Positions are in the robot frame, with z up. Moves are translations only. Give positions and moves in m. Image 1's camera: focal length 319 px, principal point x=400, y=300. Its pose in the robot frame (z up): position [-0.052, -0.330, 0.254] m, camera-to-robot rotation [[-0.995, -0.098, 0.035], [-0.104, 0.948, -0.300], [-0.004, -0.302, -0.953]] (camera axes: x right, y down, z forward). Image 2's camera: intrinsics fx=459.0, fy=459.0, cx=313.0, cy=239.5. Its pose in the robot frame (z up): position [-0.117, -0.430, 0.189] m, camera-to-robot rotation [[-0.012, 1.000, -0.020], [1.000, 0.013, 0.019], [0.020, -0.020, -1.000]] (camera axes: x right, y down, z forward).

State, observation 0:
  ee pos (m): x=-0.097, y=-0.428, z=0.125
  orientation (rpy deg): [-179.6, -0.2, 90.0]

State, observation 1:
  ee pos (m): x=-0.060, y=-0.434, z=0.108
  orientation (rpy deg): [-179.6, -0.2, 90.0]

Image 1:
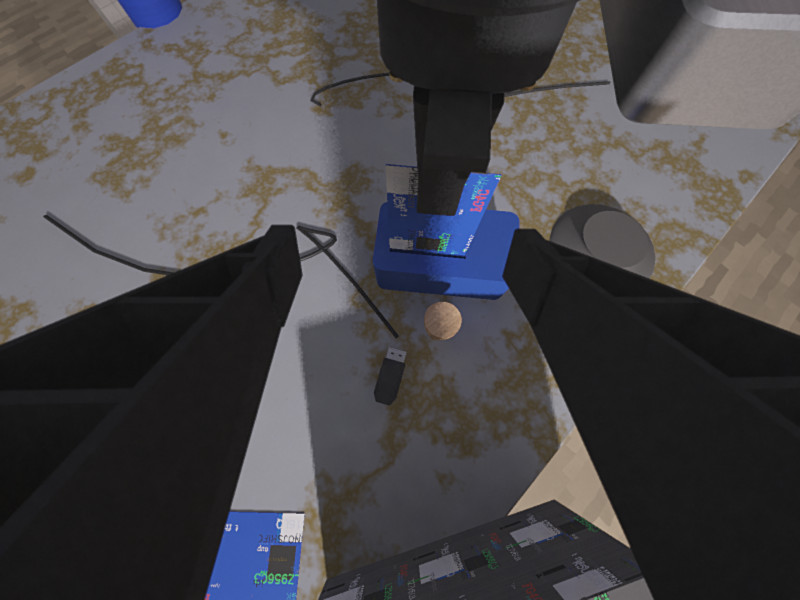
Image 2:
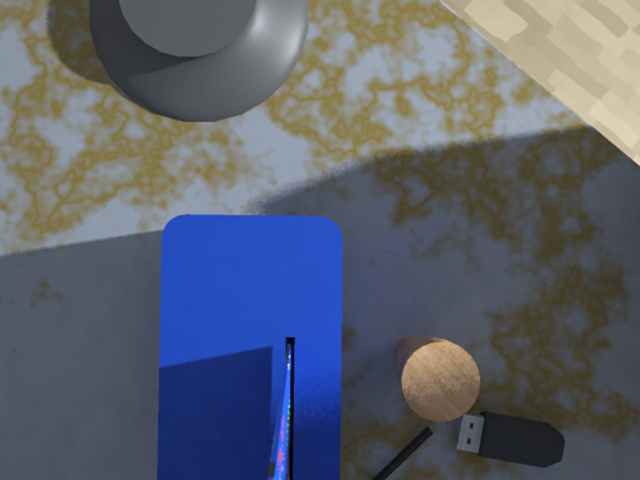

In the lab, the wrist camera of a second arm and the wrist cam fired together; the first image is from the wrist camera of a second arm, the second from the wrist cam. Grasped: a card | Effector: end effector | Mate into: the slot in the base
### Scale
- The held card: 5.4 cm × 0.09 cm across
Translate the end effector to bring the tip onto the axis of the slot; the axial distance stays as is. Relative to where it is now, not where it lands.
x=-0.001, y=0.000, z=0.000
